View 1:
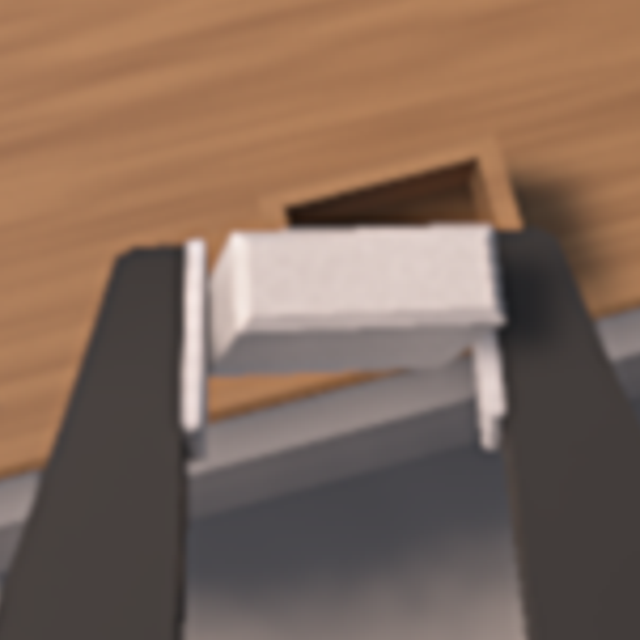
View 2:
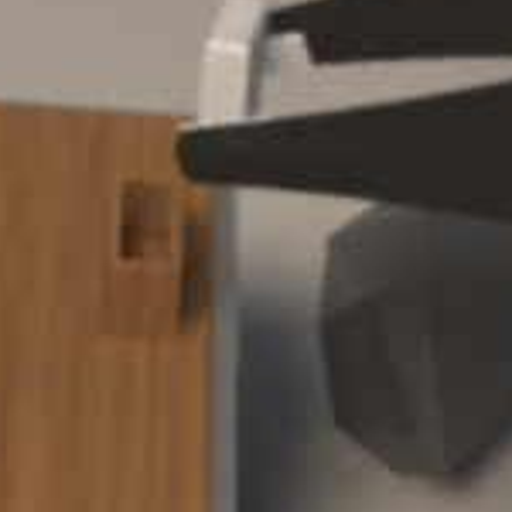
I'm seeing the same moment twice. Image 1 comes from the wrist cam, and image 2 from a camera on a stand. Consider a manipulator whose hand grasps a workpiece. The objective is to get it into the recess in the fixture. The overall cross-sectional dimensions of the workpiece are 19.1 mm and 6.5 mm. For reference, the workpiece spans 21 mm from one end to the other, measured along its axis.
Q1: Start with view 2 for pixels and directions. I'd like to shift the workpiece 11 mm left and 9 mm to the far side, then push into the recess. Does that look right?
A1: No. Tilt the workpiece's top 10.8 degrees to the near side, pivoting on its lower end. Roll it 10.0 degrees counterclockwise, as seen from its top. Then make that move, and push it straight in.
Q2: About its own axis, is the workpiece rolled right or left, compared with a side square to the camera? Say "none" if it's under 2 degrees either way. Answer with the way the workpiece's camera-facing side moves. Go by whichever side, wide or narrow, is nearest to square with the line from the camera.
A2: left
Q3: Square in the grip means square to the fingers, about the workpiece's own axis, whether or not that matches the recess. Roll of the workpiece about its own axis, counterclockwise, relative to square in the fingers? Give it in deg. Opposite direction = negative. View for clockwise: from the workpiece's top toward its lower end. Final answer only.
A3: 1.4
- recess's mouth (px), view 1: (390, 219)
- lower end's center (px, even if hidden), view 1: (320, 330)
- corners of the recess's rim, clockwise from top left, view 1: (282, 206), (478, 156), (500, 233), (300, 285)
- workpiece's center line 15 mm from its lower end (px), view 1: (354, 293)
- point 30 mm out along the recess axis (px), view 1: (398, 146)
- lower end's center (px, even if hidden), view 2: (226, 148)
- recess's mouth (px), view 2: (144, 220)
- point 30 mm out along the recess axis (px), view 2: (158, 66)
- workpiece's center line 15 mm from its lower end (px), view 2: (234, 58)
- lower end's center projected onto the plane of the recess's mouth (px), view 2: (214, 264)
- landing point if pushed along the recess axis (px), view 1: (324, 364)
